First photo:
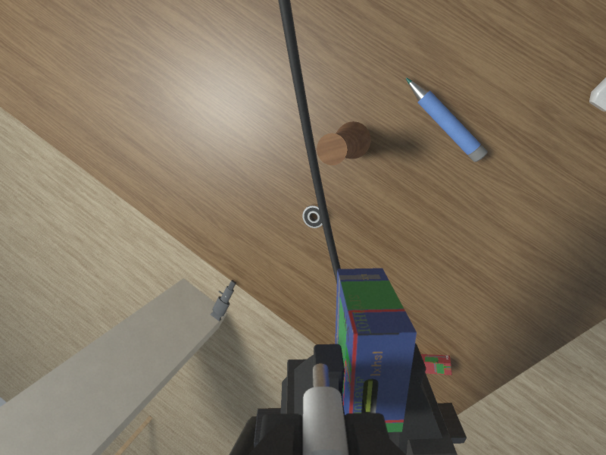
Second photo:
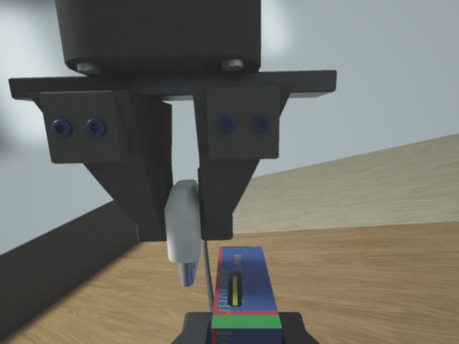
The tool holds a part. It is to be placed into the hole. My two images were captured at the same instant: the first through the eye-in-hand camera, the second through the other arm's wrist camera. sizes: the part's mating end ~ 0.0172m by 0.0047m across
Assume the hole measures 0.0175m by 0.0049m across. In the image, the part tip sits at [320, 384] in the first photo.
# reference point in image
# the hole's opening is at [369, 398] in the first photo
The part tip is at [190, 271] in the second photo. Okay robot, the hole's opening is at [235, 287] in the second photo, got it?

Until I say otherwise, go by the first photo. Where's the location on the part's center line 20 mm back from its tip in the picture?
[323, 449]

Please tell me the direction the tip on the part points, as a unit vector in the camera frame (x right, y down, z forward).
[0.00, -0.36, 0.93]

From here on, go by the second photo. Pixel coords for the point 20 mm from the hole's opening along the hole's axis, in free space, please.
[235, 232]

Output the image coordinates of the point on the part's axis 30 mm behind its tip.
[185, 193]

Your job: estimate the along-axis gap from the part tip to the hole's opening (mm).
0.6 mm

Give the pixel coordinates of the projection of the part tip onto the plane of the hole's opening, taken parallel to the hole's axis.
[190, 272]

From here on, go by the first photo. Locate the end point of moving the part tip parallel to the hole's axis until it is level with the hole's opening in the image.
[320, 382]

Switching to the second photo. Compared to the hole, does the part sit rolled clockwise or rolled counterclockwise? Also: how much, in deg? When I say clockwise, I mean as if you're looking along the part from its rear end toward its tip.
0 degrees

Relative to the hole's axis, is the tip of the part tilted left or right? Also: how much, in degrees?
right, 1 degree

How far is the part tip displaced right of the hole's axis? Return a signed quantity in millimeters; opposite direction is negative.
-15.5

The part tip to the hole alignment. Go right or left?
right

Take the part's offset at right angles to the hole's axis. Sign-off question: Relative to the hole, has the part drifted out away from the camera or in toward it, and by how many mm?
Out away from the camera, 9.3 mm

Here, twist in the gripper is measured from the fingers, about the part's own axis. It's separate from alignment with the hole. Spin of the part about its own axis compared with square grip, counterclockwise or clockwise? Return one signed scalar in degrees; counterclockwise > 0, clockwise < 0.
0

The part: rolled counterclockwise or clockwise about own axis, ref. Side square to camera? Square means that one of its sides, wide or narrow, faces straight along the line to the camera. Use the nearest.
clockwise
